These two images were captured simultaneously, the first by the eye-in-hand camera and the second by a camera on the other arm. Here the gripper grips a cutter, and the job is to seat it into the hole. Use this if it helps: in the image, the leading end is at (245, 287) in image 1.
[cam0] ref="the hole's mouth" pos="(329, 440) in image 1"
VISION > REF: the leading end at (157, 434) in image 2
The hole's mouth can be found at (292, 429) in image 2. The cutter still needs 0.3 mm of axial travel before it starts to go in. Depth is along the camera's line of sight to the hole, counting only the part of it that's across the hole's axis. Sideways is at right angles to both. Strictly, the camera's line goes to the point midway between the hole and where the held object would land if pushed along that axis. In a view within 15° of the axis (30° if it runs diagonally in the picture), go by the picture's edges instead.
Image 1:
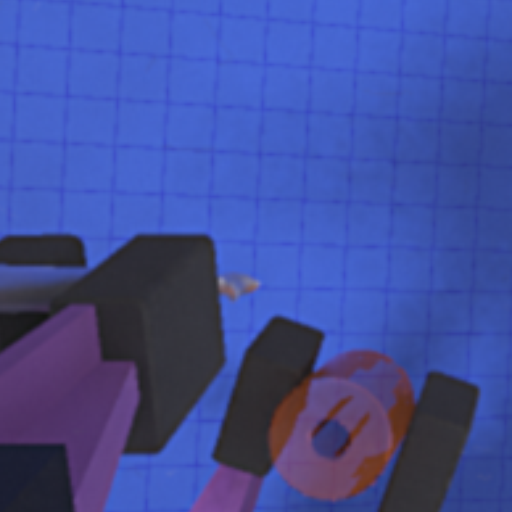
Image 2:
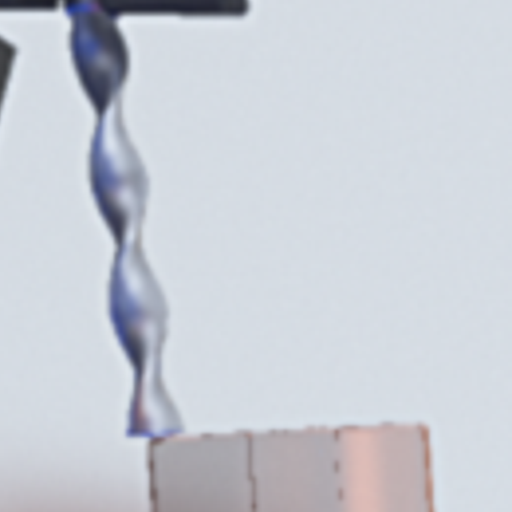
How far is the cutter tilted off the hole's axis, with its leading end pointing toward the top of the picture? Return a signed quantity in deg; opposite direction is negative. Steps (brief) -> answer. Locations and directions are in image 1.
Leading end at (245, 287)
50 mm back along its center line: (53, 288)
If it were straight, that would be at (94, 348)
The difference has a component of 58.4 px toward the top of the picture
At about 9.72 px/mm, that's 58.4 / 9.72 = 6.0 mm
Its tail end leans asin(6.0 / 50) = 7° that way, so its leading end points toward the bottom of the picture
Answer: -7

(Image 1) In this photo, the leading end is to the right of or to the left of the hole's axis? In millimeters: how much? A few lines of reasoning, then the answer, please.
Leading end at (245, 287), hole at (329, 440)
Gap along the axis ≈ 0.3 mm
Pushed straight in, it lands at (246, 287)
Its miss has a component of 82.4 px to the left
Scale that way ≈ 6.67 px/mm
Offset = 82.4 / 6.67 = 12.4 mm
Answer: Left, 12.4 mm

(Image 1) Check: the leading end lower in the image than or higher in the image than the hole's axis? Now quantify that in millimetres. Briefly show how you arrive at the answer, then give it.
Leading end at (245, 287), hole at (329, 440)
Gap along the axis ≈ 0.3 mm
Pushed straight in, it lands at (246, 287)
Its miss has a component of 152.6 px toward the top of the picture
Scale that way ≈ 6.66 px/mm
Offset = 152.6 / 6.66 = 22.9 mm
Answer: Higher, 22.9 mm

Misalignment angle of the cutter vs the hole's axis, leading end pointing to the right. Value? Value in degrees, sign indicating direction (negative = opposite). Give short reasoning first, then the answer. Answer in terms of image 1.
Leading end at (245, 287)
50 mm back along its center line: (53, 288)
If it were straight, that would be at (94, 348)
The difference has a component of 43.0 px to the left
At about 9.7 px/mm, that's 43.0 / 9.7 = 4.4 mm
Its tail end leans asin(4.4 / 50) = 5° that way, so its leading end points to the right
Answer: 5

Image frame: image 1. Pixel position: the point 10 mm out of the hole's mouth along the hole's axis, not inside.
(312, 459)

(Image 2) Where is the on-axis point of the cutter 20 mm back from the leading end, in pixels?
(122, 200)

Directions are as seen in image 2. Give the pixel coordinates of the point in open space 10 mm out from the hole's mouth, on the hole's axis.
(282, 291)

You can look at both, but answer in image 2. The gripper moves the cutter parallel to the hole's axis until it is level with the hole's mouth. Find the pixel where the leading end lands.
(157, 438)

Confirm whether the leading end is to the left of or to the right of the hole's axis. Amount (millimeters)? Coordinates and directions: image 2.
Left, 9.4 mm

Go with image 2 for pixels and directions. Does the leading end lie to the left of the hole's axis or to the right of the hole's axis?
Left
